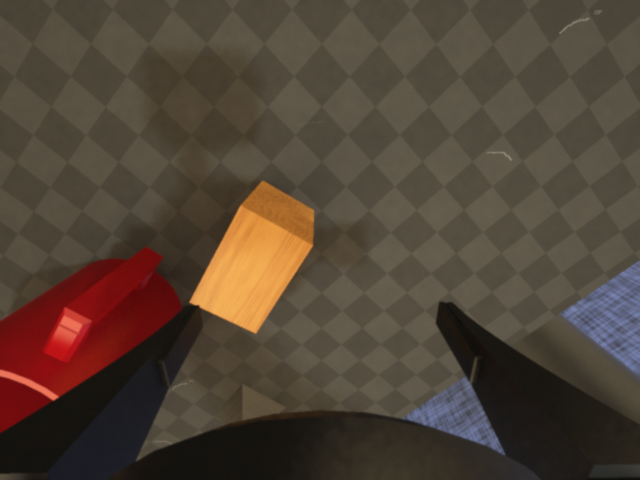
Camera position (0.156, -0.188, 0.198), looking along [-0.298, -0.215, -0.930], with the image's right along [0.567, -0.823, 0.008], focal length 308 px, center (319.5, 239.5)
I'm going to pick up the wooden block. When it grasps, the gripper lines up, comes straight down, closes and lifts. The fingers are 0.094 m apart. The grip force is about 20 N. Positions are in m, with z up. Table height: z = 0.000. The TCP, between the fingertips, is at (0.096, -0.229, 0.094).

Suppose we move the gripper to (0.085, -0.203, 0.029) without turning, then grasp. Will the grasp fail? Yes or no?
No

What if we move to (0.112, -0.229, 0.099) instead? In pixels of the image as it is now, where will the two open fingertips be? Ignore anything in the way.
(216, 293) and (470, 290)

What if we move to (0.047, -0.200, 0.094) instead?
(86, 362) and (307, 359)
